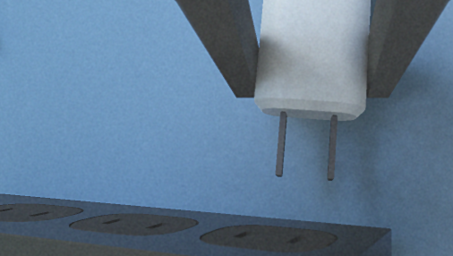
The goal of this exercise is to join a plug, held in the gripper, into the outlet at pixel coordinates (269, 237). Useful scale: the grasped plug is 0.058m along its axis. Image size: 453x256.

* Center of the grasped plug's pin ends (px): (304, 178)
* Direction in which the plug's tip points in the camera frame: [-0.07, 0.97, -0.23]
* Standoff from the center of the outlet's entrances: 1.1 cm
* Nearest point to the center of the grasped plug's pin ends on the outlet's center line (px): (270, 185)
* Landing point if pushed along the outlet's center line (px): (303, 225)
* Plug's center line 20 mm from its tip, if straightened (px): (306, 97)
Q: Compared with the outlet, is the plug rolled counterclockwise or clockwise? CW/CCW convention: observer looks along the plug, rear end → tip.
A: Counterclockwise
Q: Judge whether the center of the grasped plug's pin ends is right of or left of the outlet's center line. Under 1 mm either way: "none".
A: Right
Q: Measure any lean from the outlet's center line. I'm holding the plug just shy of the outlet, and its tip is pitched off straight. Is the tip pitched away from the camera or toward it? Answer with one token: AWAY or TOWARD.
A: TOWARD
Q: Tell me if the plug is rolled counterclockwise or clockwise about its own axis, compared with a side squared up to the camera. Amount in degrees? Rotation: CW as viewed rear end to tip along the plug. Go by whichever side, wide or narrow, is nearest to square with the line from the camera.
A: 0 degrees
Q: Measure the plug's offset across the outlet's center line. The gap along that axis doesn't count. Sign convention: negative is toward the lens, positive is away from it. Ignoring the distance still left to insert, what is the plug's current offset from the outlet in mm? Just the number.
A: 13
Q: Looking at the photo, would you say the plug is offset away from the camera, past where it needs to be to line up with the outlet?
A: Yes
